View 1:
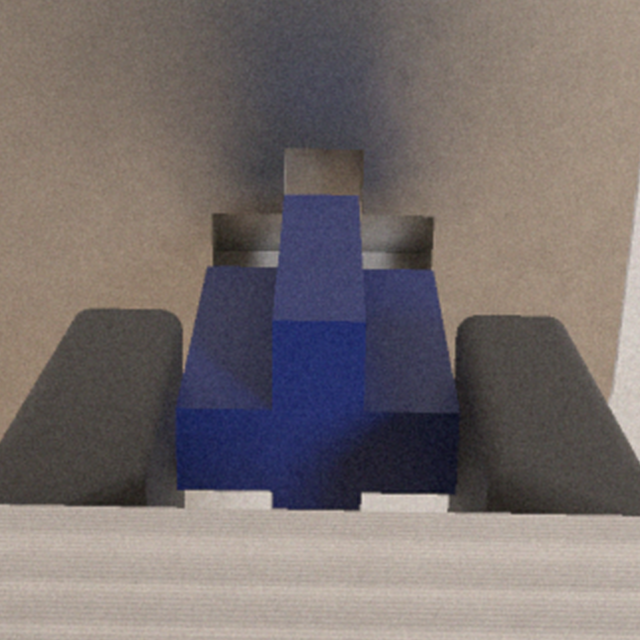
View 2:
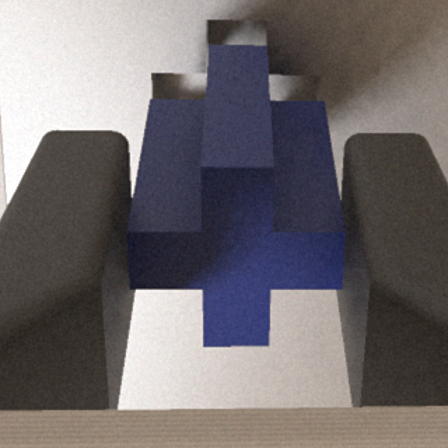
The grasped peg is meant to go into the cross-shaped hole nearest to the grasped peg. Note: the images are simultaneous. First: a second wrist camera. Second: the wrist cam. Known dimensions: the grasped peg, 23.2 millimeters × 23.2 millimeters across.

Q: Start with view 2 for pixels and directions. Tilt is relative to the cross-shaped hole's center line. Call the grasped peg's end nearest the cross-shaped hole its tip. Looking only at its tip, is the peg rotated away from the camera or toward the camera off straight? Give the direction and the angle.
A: Toward the camera, 9.1°
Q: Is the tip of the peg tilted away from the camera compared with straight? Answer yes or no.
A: no
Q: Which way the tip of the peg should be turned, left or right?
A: It should be turned to the right.
